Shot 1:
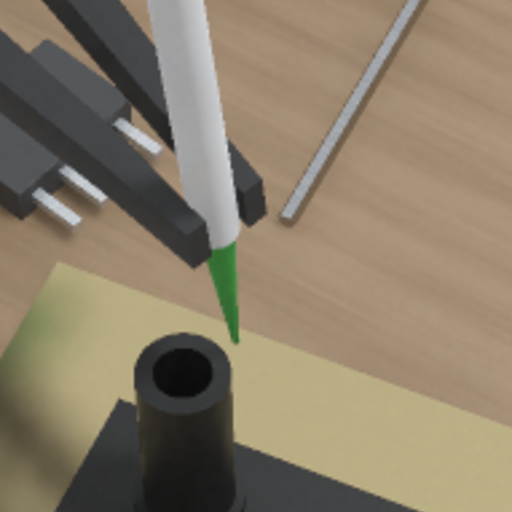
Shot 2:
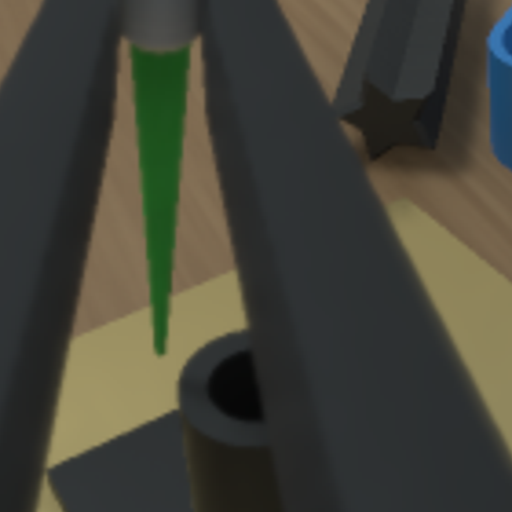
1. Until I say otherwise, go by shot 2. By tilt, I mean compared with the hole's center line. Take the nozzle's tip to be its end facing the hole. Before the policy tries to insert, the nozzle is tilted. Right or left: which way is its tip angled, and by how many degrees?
Left, 7 degrees

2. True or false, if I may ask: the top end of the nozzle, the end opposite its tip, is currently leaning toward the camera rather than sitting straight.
False

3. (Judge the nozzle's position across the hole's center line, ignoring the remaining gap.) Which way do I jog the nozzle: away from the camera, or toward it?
toward

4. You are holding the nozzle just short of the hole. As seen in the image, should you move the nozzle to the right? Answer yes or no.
Yes

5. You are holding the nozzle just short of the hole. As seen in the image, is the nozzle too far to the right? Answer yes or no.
No

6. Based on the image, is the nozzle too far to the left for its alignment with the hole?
Yes
